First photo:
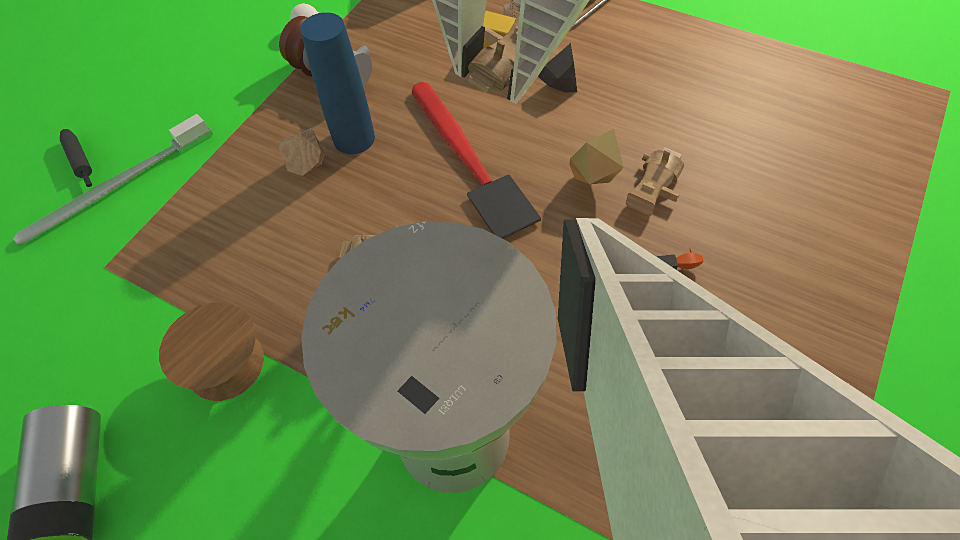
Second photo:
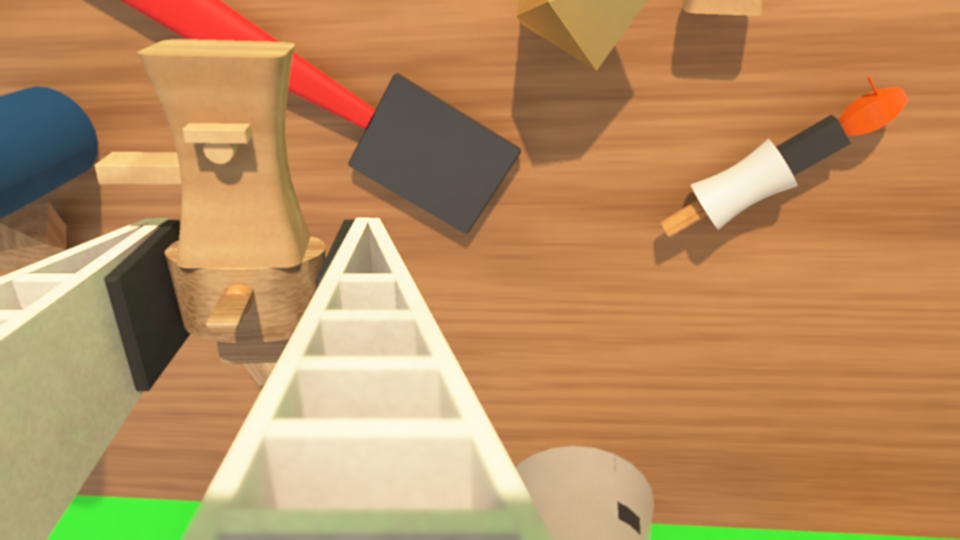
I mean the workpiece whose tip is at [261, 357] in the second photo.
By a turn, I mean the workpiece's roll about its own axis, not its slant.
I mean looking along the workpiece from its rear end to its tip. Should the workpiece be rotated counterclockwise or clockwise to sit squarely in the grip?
Clockwise
